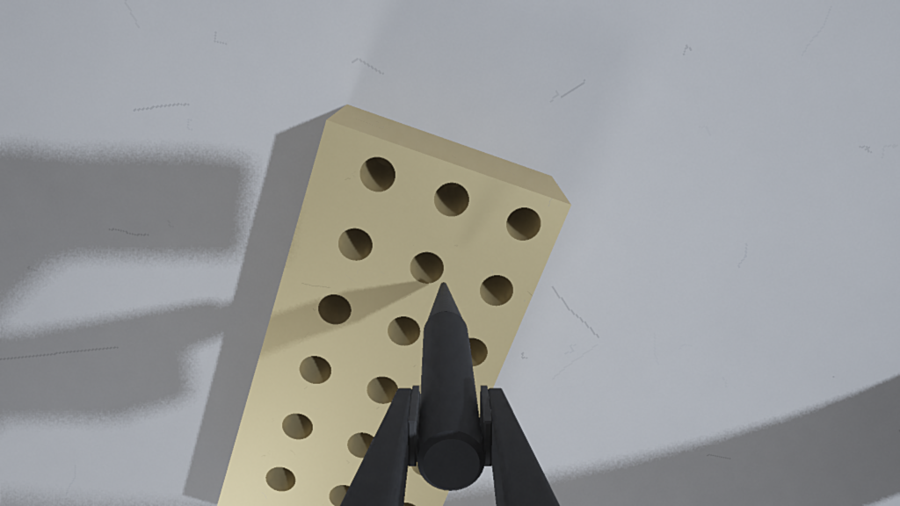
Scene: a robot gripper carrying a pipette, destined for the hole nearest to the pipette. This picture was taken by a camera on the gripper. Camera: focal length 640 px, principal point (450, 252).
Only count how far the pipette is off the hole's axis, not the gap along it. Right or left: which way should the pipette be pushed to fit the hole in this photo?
It should be pushed to the left.
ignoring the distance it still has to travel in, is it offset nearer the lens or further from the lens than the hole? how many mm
further from the lens, 2 mm
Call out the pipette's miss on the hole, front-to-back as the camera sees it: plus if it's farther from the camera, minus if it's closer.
+2 mm
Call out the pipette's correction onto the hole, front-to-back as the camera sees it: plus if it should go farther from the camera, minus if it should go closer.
-2 mm
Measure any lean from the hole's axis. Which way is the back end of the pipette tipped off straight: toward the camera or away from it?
The back end is tipped toward the camera.
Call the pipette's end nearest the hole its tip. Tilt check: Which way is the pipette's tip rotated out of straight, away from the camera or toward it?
The tip is rotated 5° away from the camera.
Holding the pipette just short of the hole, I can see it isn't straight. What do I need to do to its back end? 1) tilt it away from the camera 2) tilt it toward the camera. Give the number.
1
